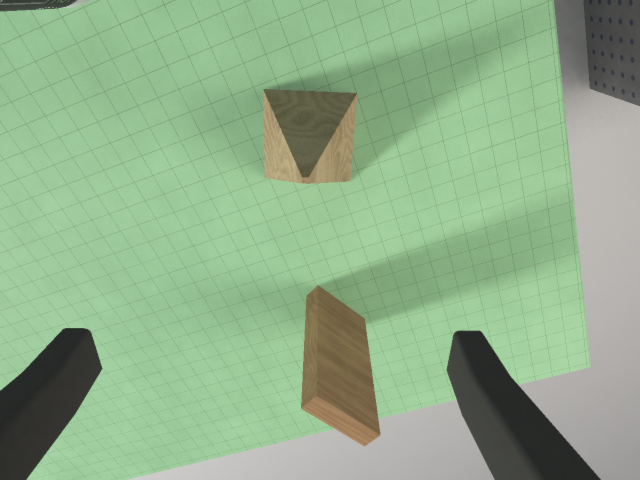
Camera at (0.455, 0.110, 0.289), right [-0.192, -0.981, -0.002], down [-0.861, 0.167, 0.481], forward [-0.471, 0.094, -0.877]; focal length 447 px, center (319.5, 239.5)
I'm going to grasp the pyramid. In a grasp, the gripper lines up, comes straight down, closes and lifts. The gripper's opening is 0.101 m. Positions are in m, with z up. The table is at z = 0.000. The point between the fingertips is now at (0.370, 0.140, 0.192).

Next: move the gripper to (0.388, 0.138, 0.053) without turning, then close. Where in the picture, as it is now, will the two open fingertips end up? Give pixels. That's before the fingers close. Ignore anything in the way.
(197, 144) and (385, 146)

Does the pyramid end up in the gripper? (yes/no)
yes
